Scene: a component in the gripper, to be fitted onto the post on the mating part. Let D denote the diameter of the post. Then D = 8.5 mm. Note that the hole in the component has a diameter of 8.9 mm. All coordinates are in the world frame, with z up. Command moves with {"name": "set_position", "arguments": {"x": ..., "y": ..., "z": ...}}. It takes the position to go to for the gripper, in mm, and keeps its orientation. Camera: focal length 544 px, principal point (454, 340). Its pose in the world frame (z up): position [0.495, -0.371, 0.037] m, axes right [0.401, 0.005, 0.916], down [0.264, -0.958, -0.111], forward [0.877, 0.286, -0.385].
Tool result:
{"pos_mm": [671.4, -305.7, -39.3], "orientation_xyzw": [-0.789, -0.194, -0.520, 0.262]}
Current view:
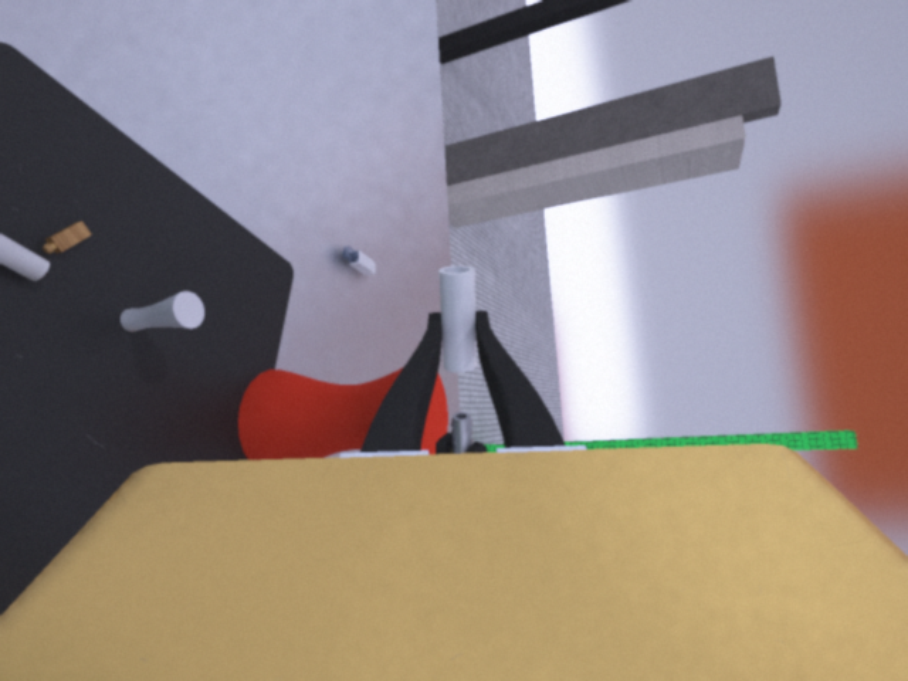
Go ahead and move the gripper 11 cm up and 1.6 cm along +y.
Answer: {"name": "set_position", "arguments": {"x": 671.4, "y": -289.7, "z": 70.7}}
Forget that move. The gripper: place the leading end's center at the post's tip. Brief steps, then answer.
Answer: Now at [671.4, -305.7, -39.3]
Move by [8.2, -17.1, -2.8]
x: 671.4 + 8.2 = 679.6
y: -305.7 - 17.1 = -322.8
z: -39.3 - 2.8 = -42.1
Final answer: {"name": "set_position", "arguments": {"x": 679.6, "y": -322.8, "z": -42.1}}
